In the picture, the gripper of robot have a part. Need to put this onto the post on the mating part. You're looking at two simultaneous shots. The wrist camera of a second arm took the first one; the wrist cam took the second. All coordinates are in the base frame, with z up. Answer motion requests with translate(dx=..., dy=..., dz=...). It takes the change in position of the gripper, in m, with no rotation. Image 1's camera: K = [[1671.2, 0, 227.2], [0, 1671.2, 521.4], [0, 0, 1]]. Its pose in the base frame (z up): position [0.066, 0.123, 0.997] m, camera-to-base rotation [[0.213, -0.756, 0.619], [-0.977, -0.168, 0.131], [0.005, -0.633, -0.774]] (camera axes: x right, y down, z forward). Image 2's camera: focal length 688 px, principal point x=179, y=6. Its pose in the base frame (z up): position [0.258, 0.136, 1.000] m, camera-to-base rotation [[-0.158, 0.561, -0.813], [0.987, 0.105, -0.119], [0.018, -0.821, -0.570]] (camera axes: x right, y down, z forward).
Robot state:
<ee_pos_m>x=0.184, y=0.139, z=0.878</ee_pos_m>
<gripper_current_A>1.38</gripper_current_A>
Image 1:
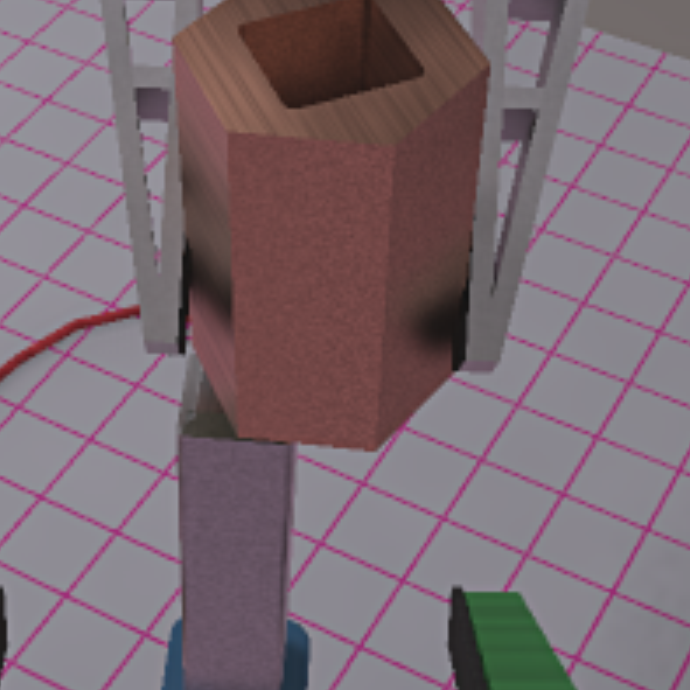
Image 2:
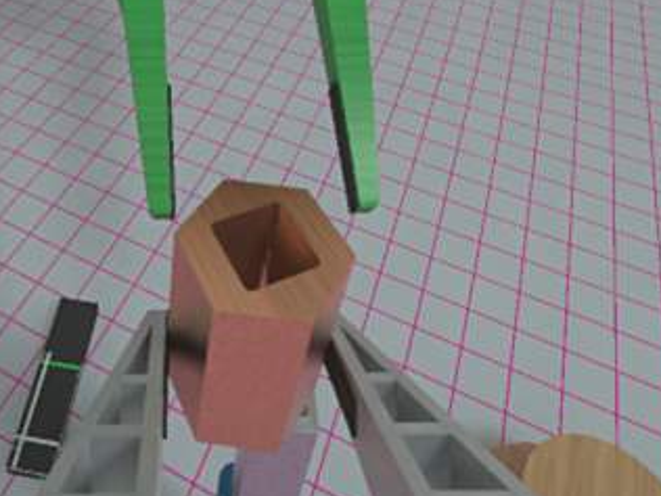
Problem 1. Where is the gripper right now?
x=0.184, y=0.139, z=0.878
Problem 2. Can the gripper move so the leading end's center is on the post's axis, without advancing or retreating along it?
translate(dx=-0.001, dy=0.009, dz=0.000)
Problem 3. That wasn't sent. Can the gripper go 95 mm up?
translate(dx=0.000, dy=0.000, dz=0.095)
